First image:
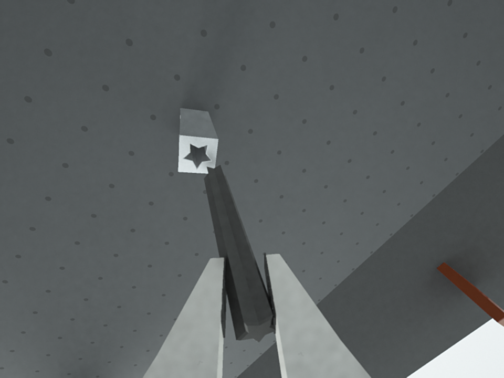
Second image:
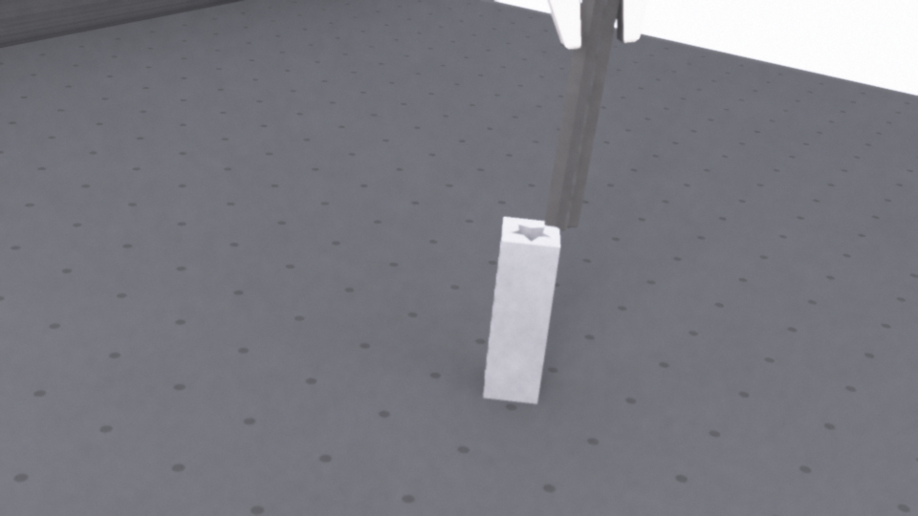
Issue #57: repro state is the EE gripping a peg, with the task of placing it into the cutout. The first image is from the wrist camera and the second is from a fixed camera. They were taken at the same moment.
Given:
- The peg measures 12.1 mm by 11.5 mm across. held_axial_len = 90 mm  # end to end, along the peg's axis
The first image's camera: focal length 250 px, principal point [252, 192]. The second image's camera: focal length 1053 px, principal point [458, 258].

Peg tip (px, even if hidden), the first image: [214, 173]
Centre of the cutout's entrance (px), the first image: [197, 155]
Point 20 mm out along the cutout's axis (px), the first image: [200, 171]
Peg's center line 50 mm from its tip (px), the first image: [230, 232]
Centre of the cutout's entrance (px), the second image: [531, 231]
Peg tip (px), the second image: [559, 224]
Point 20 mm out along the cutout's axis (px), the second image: [538, 179]
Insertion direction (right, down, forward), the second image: [-0.09, 0.90, 0.43]
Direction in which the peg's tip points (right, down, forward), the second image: [-0.11, 0.89, 0.45]
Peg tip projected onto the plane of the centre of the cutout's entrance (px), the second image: [556, 242]
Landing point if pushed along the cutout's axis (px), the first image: [213, 168]
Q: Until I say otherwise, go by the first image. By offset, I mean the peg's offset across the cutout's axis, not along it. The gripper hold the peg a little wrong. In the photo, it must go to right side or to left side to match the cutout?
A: Left side
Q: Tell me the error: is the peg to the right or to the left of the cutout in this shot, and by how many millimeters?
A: To the right, 6.8 millimeters
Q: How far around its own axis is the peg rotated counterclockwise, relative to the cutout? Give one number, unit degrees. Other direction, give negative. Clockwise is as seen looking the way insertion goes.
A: 12
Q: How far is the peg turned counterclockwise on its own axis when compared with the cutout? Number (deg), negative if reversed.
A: 12
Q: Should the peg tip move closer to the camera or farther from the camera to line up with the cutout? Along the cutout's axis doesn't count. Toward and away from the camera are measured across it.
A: Closer
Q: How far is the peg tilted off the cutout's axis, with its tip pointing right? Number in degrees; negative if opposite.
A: -1
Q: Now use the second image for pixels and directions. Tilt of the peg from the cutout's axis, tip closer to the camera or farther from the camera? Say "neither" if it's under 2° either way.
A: neither
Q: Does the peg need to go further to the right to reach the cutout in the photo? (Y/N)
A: N
